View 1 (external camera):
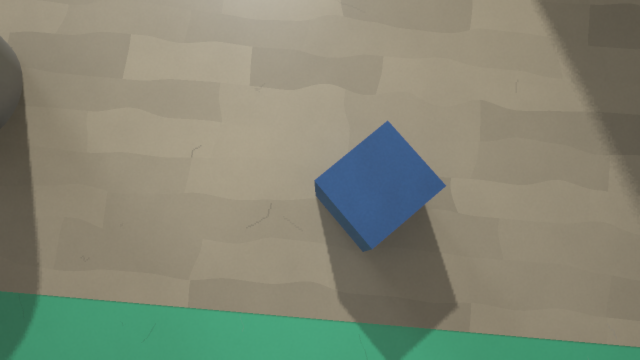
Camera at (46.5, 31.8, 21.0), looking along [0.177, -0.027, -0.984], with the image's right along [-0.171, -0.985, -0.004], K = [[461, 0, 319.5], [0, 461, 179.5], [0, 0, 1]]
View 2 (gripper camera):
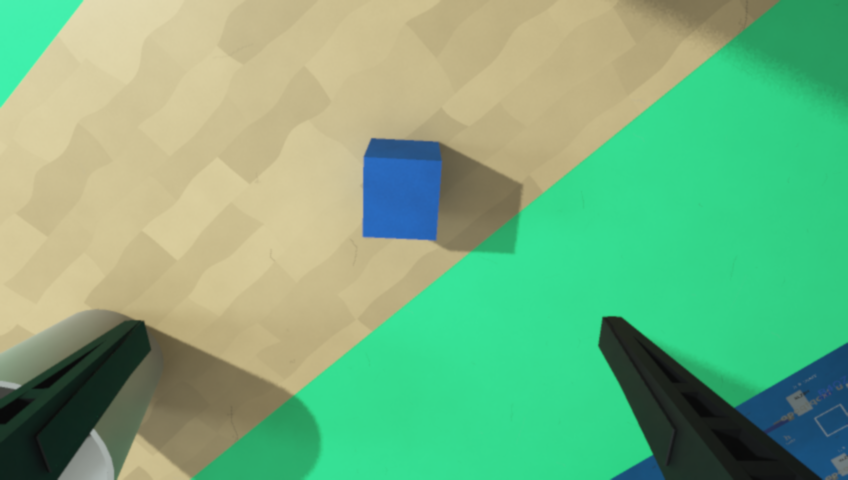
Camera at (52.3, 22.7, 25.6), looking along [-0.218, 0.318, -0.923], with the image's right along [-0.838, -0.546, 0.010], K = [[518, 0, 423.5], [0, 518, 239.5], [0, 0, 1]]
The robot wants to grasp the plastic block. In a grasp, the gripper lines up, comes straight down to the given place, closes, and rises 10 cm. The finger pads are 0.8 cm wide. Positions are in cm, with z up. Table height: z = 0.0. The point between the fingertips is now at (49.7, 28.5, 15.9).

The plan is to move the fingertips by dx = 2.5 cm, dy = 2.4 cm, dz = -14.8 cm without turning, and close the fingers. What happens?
A finger hits the plastic block on the way in.

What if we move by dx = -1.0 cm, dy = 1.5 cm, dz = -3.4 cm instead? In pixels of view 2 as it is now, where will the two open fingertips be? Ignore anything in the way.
(219, 323) and (555, 320)

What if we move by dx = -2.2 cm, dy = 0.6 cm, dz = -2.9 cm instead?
(262, 329) and (611, 326)

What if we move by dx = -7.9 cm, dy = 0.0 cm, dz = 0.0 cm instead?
(447, 479) and (838, 475)

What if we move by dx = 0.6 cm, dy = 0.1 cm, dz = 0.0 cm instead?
(121, 327) and (576, 323)

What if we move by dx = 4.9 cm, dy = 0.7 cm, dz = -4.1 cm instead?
(40, 188) and (400, 186)

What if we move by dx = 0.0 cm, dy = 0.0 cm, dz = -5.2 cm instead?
(229, 241) and (545, 239)

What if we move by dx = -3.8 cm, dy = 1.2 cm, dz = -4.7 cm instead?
(314, 334) and (617, 332)

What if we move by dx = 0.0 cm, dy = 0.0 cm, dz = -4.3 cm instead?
(218, 254) and (552, 251)
